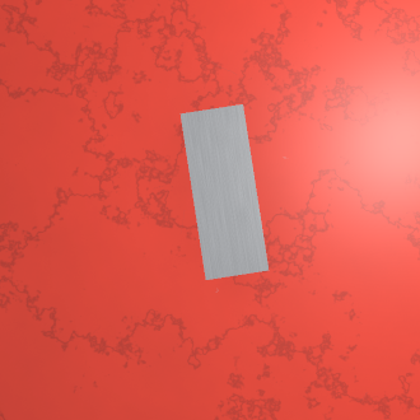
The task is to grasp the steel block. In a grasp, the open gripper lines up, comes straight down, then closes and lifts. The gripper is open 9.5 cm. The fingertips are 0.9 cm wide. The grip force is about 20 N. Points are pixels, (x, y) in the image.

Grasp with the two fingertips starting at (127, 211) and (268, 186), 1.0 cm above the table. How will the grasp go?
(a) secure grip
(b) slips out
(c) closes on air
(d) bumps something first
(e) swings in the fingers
a
